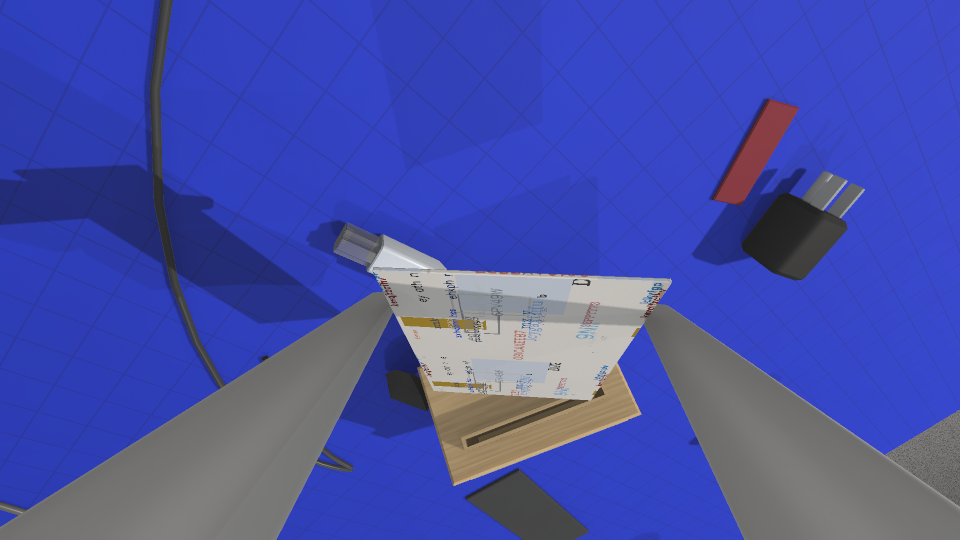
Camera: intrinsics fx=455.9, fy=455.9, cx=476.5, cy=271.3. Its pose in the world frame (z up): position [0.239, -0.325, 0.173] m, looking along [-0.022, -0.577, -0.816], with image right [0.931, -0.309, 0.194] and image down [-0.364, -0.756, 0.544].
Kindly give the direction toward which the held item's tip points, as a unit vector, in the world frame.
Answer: [-0.15, -0.89, -0.44]

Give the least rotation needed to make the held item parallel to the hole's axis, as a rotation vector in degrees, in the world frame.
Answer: [8, -5, 7]

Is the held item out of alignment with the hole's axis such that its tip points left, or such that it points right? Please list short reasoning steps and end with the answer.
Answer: Tip at (511, 394)
50 mm back along its center line: (514, 343)
If it were straight, that would be at (495, 381)
The difference has a component of 18.8 px right
At about 4.05 px/mm, that's 18.8 / 4.05 = 4.6 mm
Its back end leans asin(4.6 / 50) = 5° that way, so its tip points left
Answer: Left

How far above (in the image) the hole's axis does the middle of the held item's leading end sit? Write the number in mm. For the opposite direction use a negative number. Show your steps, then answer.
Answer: Tip at (511, 394), hole at (534, 417)
Gap along the axis ≈ 20.9 mm
Pushed straight in, it lands at (515, 397)
Its miss has a component of 19.5 px up in the image
Scale that way ≈ 2.71 px/mm
Offset = 19.5 / 2.71 = 7.2 mm
Answer: 7.2

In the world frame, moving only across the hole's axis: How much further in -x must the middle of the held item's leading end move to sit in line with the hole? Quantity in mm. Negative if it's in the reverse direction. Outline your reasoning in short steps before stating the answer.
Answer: Move right ≈ 7.1 mm, along [0.94, -0.19, 0.28]
Move down in the image ≈ 7.2 mm, along [-0.34, -0.53, 0.78]
x: 7.1 × 0.94 + 7.2 × -0.34 = 4.2 mm
Answer: -4.2

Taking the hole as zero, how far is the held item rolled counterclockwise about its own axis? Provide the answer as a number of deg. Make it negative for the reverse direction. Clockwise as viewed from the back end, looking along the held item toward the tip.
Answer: -23

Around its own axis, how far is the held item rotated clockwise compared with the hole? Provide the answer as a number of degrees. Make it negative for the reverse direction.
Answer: 23

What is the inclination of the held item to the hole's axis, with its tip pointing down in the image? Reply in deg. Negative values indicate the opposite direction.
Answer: 11

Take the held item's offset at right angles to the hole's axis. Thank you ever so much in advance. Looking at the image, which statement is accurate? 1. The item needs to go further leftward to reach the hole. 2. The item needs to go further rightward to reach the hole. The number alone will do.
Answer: 2

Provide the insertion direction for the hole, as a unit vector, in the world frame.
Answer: [0.00, -0.83, -0.56]
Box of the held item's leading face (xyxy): [437, 388, 586, 400]
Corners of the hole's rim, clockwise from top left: (464, 439), (601, 387), (604, 394), (467, 447)
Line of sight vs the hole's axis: 2°
